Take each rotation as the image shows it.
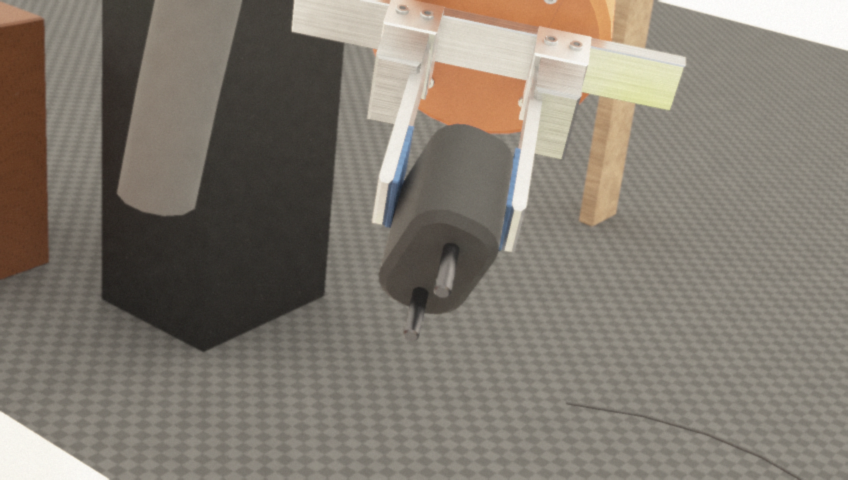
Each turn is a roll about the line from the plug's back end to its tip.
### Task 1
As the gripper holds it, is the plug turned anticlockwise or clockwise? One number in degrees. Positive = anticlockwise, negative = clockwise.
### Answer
-17
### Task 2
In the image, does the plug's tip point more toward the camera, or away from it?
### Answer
toward
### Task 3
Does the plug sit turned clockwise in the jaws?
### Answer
yes
